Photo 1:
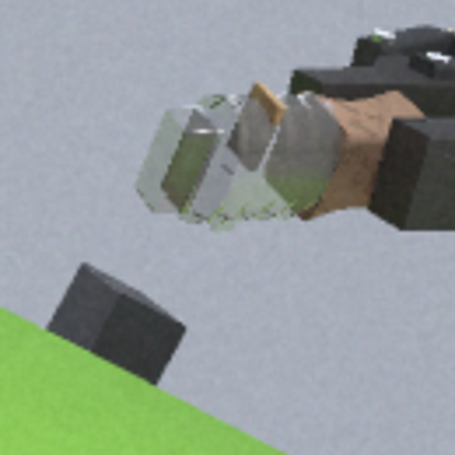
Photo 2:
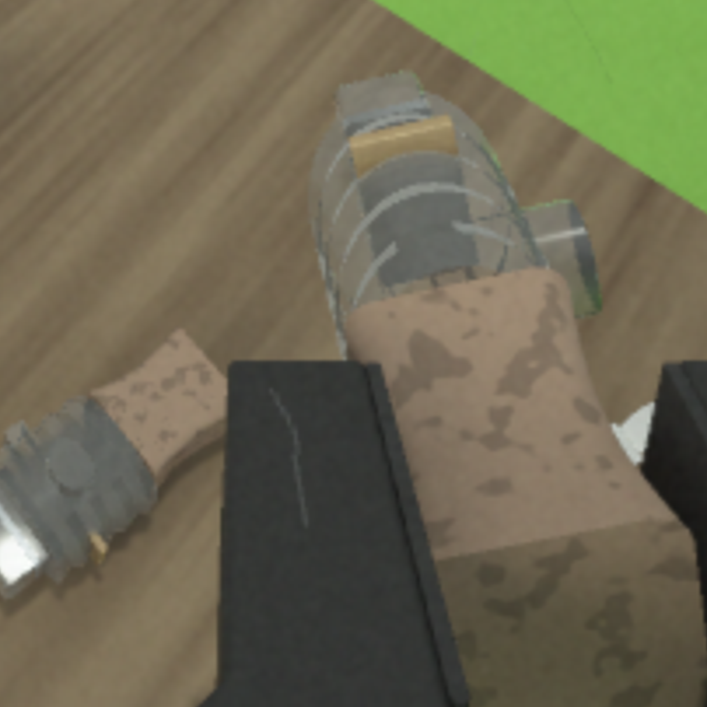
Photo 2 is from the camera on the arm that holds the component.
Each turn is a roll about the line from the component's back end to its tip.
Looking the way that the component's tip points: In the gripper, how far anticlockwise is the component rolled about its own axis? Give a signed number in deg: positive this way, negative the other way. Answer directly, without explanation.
15
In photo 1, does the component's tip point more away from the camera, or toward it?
toward
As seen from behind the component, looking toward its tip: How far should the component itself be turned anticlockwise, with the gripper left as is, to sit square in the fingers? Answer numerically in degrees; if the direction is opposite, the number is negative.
-15
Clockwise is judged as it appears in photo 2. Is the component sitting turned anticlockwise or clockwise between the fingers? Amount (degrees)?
anticlockwise, 15°
